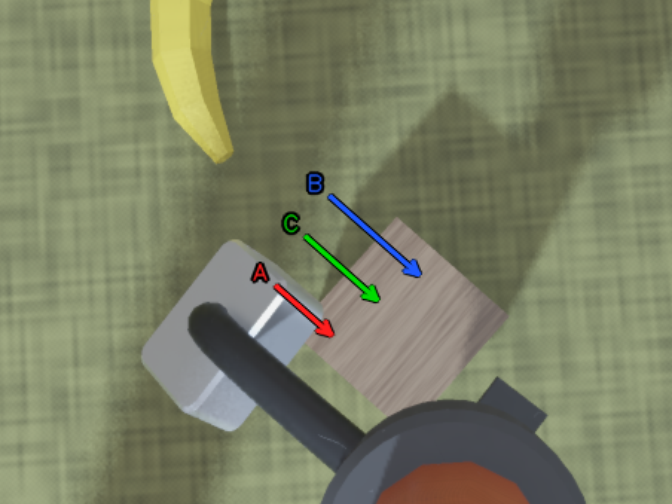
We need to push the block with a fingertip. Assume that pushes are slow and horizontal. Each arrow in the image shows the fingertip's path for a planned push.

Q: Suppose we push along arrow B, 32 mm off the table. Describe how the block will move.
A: It slides, and turns clockwise by about 15° (seen from above).
